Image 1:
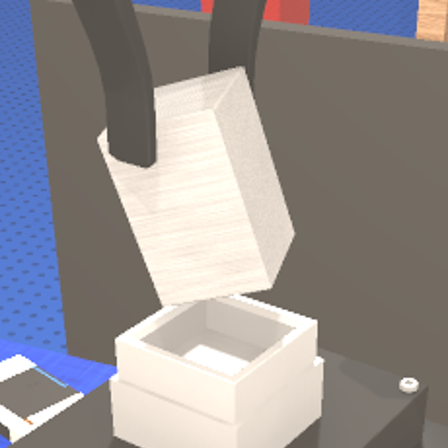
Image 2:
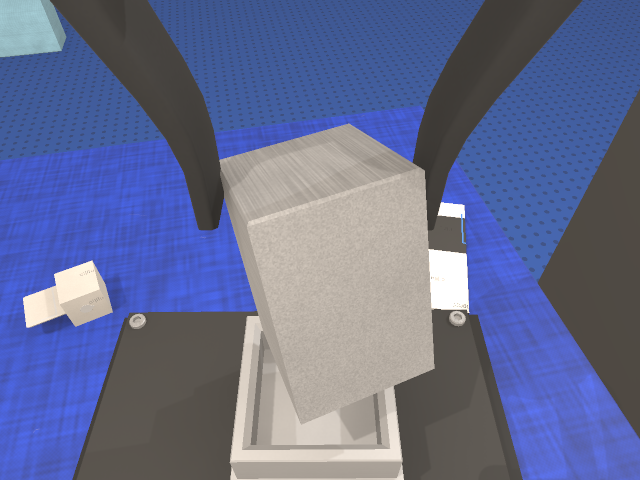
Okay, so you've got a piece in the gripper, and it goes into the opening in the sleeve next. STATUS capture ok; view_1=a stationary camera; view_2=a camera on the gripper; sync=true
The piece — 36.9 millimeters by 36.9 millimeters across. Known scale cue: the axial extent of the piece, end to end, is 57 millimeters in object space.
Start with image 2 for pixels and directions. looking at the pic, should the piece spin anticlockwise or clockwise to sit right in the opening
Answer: clockwise
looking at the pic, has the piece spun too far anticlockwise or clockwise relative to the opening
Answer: anticlockwise
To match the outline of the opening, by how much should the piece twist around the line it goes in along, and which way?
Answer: Clockwise, 21.5°.
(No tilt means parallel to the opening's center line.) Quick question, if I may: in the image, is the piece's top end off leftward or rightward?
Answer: It is off 8.6° leftward.
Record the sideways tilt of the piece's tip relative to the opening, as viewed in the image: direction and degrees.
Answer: Right, 8.6°
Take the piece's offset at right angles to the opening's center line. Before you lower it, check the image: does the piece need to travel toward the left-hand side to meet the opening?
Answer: Yes
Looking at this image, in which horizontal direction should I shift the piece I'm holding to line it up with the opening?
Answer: To the left.
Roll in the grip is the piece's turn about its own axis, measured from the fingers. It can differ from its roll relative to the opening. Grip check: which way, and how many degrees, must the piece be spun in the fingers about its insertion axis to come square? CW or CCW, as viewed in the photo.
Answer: CW 20.1°
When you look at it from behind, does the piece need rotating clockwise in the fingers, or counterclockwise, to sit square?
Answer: clockwise
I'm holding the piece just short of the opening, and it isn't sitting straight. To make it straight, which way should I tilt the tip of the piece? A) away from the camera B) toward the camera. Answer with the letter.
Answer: A
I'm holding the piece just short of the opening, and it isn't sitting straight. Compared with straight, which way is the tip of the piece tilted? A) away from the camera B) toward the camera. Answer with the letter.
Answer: B
